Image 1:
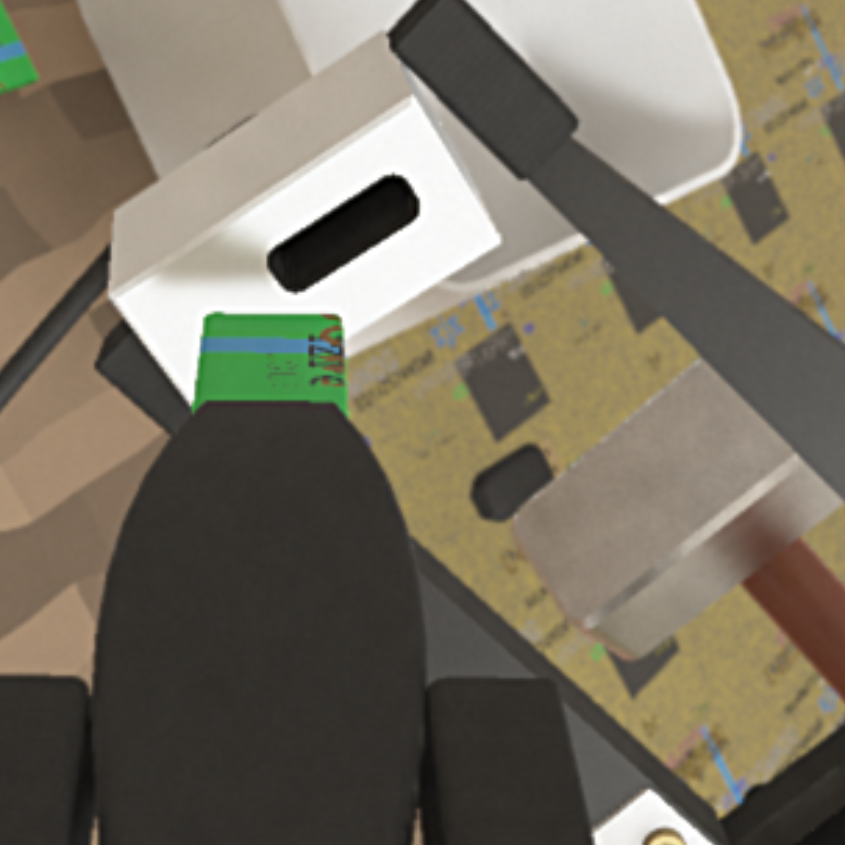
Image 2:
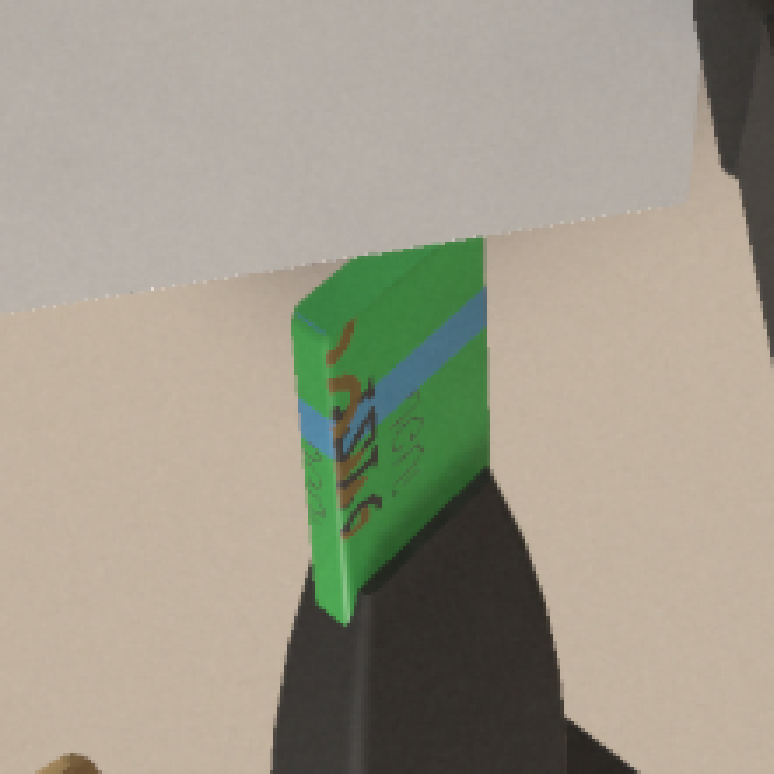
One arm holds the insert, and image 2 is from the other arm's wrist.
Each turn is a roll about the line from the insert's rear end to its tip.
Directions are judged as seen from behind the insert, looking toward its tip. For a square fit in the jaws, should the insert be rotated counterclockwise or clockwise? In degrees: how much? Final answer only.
0 degrees
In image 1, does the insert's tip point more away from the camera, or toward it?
Away
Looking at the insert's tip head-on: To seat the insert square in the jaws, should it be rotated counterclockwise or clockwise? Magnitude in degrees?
0 degrees
